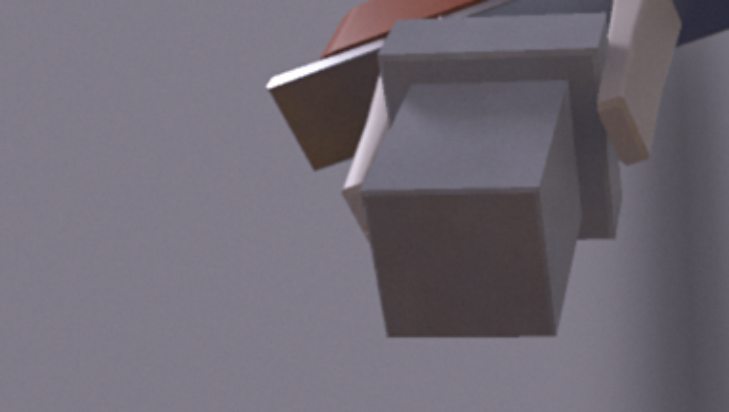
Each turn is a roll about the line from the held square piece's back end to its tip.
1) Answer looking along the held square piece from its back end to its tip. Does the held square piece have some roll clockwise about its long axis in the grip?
no
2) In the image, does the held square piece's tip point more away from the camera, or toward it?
toward
